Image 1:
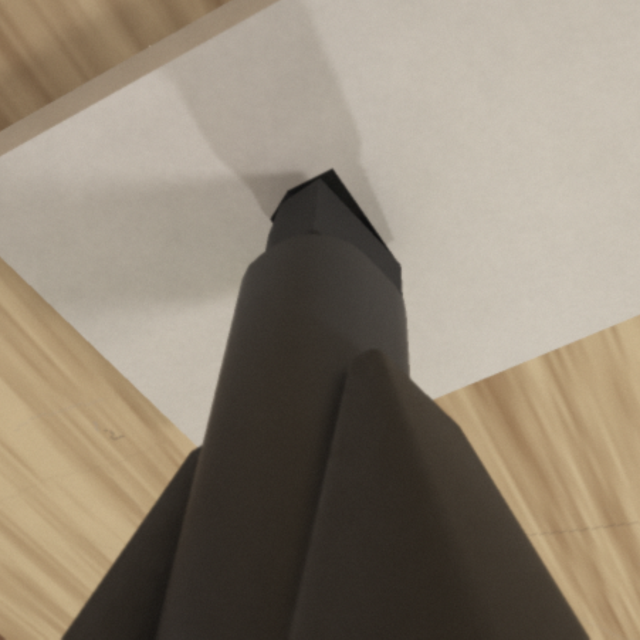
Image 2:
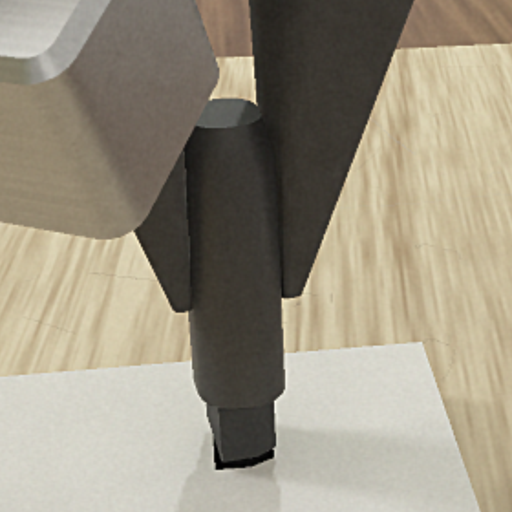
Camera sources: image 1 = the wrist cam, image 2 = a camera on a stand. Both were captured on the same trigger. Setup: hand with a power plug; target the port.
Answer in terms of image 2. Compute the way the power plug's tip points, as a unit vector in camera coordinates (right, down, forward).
[0.04, 0.90, 0.44]
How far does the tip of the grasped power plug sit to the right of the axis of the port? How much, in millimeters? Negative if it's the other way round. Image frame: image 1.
0
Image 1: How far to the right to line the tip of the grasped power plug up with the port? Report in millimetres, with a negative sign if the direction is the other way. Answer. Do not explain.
0
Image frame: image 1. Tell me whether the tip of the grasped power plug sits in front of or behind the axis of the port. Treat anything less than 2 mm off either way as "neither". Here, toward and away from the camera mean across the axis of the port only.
neither
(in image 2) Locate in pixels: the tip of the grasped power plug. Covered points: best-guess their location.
[242, 435]
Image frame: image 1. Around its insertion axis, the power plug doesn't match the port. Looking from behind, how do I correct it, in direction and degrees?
Clockwise by 8.1°
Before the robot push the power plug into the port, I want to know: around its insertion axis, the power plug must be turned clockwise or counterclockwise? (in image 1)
Clockwise
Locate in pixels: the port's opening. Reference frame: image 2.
[243, 443]
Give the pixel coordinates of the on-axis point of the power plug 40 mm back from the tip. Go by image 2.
[226, 176]
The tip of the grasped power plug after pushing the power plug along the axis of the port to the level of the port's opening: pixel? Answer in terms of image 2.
[242, 443]
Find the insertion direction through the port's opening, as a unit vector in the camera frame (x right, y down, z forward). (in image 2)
[0.06, 0.90, 0.42]
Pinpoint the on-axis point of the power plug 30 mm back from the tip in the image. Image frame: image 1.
[306, 525]
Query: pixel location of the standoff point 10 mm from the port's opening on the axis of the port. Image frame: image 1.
[327, 302]
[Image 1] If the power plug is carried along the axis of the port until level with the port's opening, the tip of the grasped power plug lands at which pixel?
[330, 233]
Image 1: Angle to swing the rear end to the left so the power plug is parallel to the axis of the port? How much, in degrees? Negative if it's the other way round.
-1.3
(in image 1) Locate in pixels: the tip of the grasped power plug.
[329, 241]
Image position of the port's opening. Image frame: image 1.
[330, 234]
